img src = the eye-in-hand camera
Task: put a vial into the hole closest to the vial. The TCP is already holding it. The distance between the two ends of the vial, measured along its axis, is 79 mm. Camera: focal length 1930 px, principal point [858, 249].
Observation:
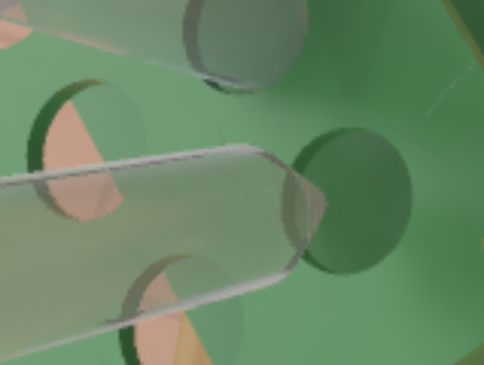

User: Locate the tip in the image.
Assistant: [311, 203]
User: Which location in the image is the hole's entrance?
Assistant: [346, 200]
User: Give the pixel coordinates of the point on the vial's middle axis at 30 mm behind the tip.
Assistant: [87, 250]
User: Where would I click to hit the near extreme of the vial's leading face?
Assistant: [326, 206]
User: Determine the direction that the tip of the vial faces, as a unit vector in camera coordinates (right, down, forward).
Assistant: [0.24, -0.13, 0.96]
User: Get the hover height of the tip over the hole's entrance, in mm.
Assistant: 7.2 mm
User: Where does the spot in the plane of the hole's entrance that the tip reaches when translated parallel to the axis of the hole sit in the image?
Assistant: [356, 212]
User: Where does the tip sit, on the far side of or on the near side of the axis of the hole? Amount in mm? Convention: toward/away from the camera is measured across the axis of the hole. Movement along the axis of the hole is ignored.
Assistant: near side, 1.3 mm
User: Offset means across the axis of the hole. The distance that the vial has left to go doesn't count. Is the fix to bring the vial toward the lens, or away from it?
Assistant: Away from the lens, 1.3 mm.
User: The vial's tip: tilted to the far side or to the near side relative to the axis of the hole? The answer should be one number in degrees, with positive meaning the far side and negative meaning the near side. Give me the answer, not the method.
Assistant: +5
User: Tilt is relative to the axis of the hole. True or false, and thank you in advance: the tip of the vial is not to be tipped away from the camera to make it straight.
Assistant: True
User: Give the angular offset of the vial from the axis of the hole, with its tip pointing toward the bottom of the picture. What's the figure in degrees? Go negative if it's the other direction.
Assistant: -12
